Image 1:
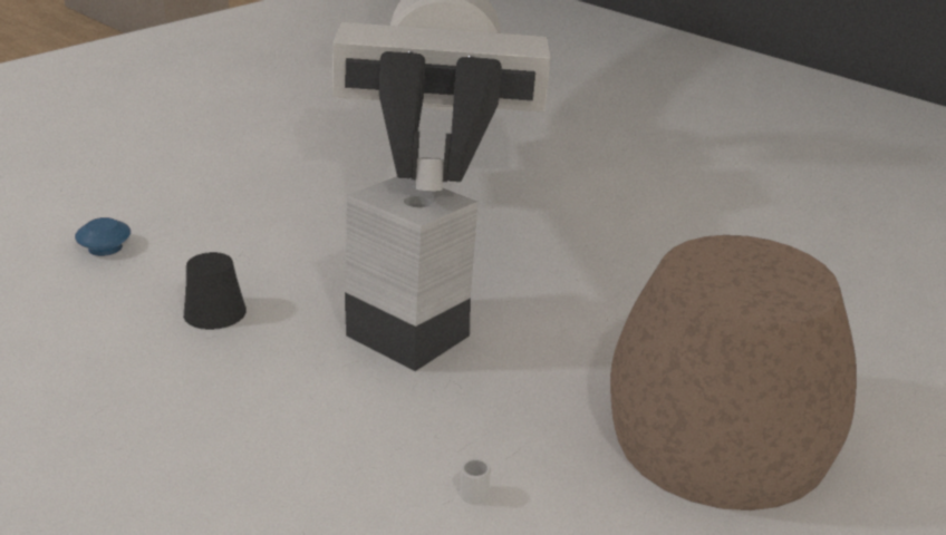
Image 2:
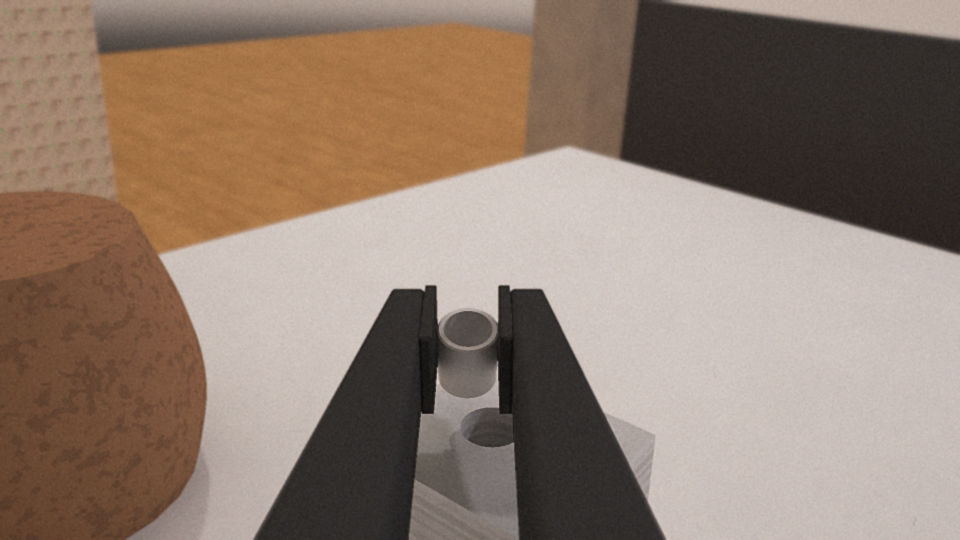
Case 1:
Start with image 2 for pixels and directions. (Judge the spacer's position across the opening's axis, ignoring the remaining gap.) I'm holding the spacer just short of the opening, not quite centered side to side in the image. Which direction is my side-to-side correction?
Rightward.

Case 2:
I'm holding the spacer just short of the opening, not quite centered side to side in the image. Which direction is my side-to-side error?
Leftward.

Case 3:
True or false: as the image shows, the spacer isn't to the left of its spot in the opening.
False

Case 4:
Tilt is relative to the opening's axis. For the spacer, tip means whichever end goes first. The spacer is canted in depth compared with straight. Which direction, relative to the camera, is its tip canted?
Away from the camera

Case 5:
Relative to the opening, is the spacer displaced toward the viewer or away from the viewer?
Away from the viewer

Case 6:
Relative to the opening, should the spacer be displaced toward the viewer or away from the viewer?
Toward the viewer
